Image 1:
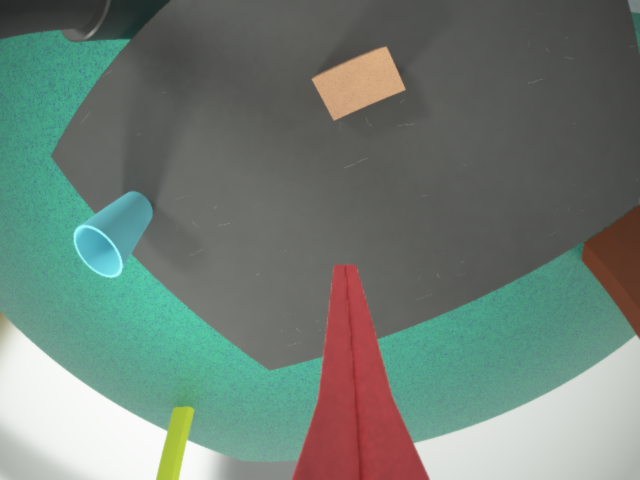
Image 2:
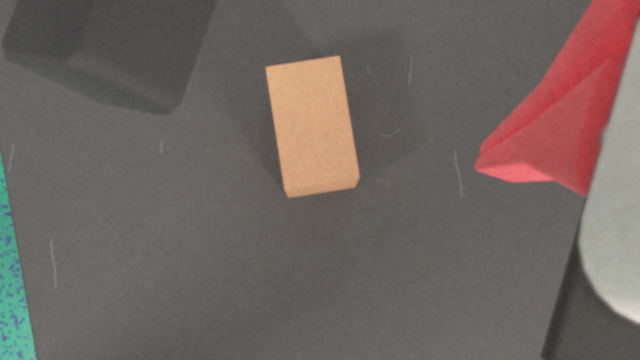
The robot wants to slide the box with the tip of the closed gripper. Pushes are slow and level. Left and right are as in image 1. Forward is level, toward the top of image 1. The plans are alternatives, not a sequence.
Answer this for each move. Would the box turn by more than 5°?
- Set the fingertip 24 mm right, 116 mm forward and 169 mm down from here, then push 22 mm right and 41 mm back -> Yes.
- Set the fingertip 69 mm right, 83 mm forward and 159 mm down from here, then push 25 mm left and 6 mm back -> No.
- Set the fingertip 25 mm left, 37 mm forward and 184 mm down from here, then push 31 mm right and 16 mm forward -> Yes.
